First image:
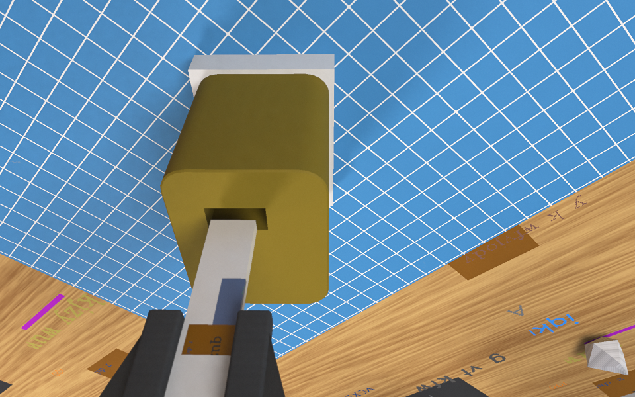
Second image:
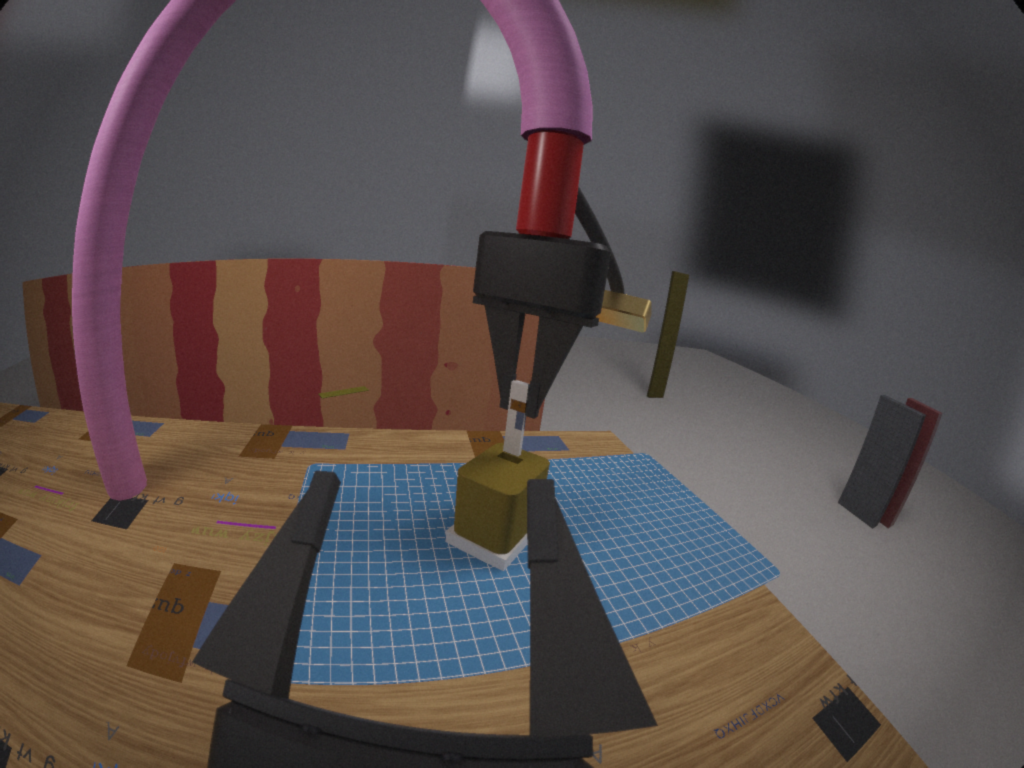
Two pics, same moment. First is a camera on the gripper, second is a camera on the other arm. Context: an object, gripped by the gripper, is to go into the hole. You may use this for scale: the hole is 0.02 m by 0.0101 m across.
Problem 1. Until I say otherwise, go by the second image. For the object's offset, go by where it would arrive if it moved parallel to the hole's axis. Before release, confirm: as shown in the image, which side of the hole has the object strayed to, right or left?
Right
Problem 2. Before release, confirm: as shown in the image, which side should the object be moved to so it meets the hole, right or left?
Left
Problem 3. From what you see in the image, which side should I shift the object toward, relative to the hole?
The left
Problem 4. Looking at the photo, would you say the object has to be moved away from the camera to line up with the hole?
No
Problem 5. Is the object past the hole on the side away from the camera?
Yes
